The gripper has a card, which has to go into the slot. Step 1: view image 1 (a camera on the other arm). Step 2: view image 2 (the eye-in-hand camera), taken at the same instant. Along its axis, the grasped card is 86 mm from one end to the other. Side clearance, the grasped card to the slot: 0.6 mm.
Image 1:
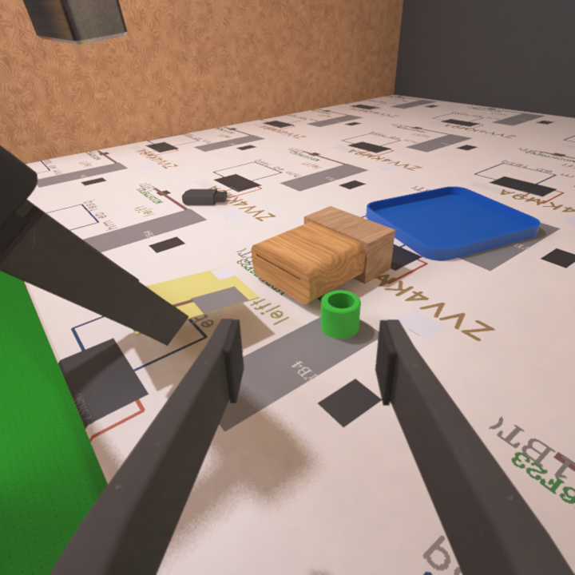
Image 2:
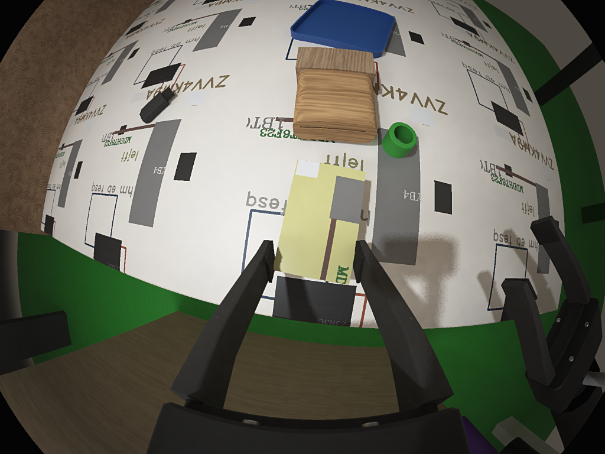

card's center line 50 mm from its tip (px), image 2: (320, 227)
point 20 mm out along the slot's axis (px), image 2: (332, 149)
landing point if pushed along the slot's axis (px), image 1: (276, 265)
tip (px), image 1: (241, 281)
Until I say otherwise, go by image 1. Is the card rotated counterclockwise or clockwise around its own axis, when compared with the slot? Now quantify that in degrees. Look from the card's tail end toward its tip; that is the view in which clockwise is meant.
0 degrees
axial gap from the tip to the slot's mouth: 34.2 mm
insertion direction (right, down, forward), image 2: [0.07, -0.99, 0.10]
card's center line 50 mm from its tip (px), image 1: (177, 298)
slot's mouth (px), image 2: (333, 128)
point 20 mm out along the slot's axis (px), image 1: (257, 275)
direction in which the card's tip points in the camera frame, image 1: [0.83, -0.26, 0.49]
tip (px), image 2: (331, 165)
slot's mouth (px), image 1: (277, 266)
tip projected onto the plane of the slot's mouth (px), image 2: (332, 128)
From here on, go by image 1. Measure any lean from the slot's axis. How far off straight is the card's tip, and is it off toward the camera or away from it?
3°, toward the camera
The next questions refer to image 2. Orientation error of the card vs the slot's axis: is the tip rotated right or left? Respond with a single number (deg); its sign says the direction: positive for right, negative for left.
7
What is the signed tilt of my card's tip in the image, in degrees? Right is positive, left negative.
7°
